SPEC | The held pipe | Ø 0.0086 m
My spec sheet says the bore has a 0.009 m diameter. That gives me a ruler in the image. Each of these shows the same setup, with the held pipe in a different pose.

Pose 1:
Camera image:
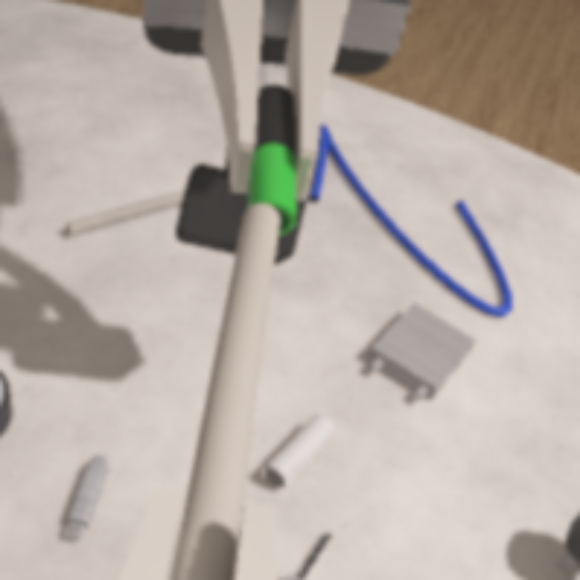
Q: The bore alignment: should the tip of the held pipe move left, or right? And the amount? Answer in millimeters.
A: right, 2.6 mm

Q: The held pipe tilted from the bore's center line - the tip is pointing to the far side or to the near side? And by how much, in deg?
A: far side, 18 degrees

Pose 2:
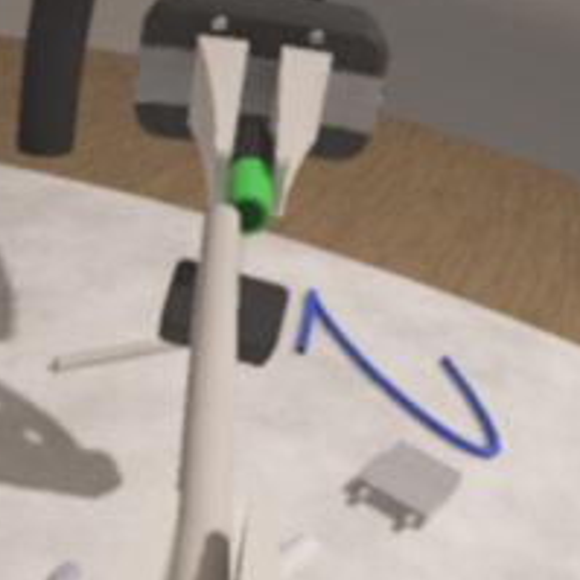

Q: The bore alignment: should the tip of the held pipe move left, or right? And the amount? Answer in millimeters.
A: right, 5.9 mm

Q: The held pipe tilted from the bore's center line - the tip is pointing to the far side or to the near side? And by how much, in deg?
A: far side, 1 degree

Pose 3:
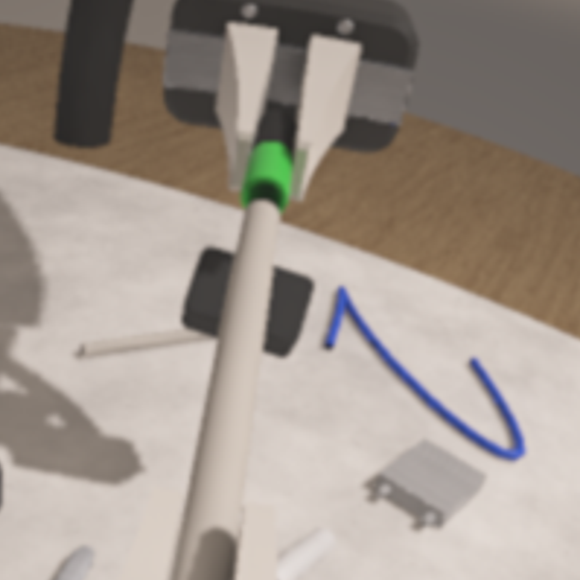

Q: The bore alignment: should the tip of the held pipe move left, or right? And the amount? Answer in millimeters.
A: left, 0.2 mm

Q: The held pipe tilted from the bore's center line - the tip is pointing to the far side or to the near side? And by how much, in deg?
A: 0 degrees

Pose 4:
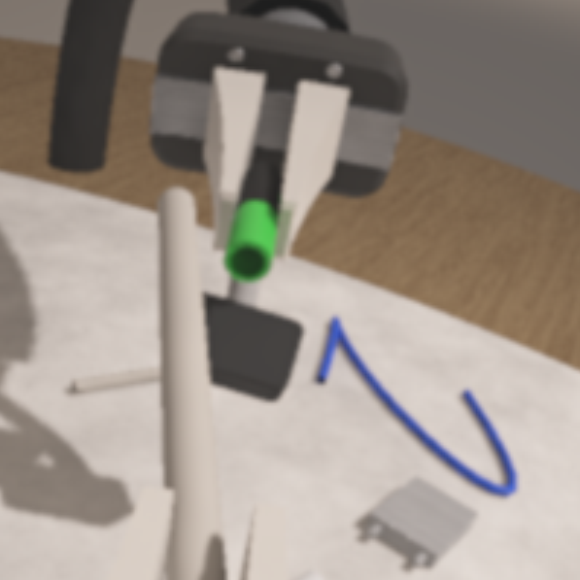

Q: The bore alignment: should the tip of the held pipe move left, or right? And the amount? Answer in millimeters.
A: right, 20.6 mm

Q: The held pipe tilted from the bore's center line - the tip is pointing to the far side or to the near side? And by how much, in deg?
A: 0 degrees

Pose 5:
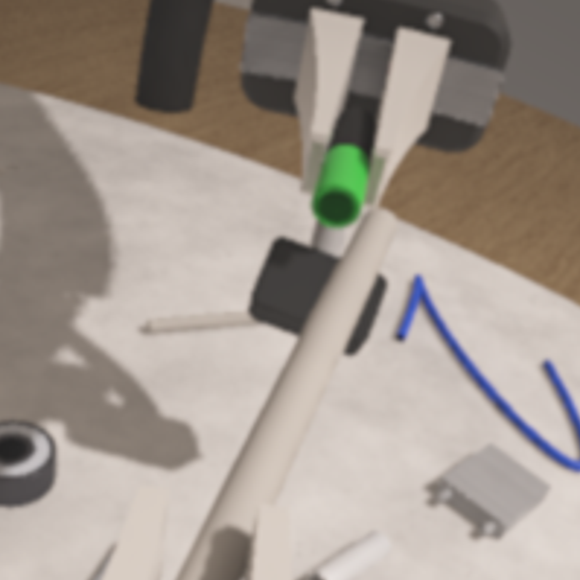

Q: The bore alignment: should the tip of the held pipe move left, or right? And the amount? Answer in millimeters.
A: left, 10.9 mm

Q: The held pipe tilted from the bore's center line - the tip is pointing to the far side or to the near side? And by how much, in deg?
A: far side, 1 degree

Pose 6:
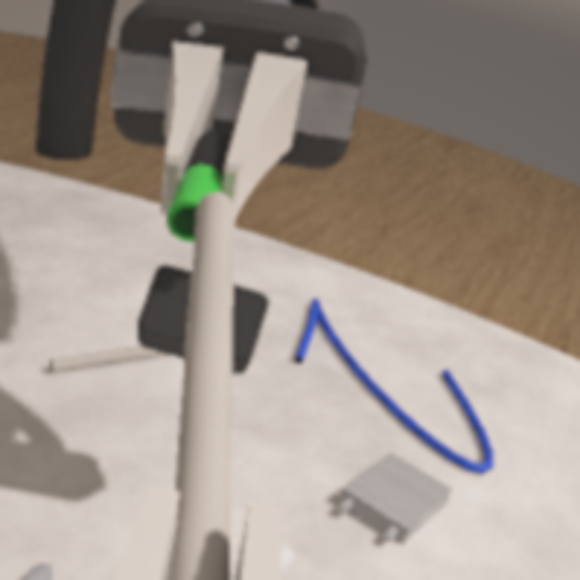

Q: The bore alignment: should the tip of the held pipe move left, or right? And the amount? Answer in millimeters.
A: left, 5.1 mm

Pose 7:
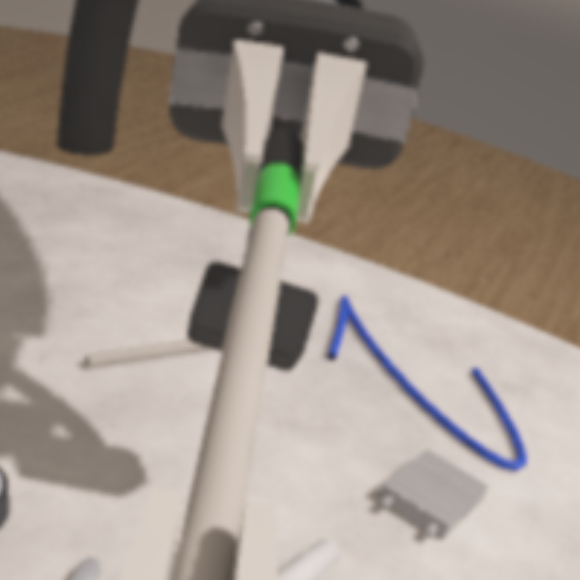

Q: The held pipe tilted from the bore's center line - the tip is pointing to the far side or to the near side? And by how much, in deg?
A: far side, 1 degree

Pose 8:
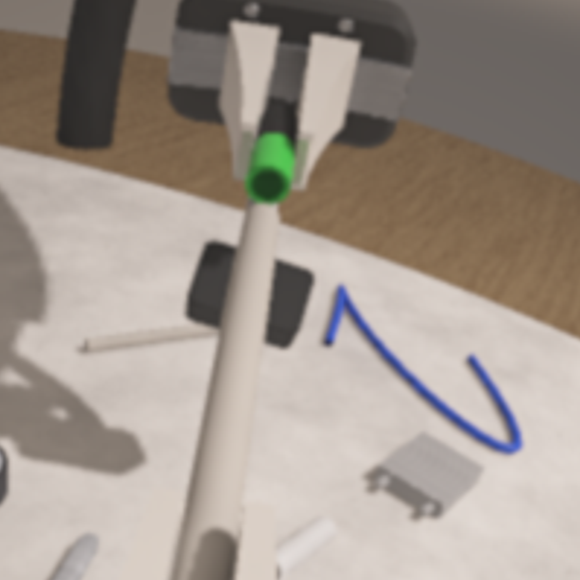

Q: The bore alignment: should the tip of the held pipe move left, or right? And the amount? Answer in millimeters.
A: 0.0 mm

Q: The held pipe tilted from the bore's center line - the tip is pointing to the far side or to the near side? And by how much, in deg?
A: 0 degrees
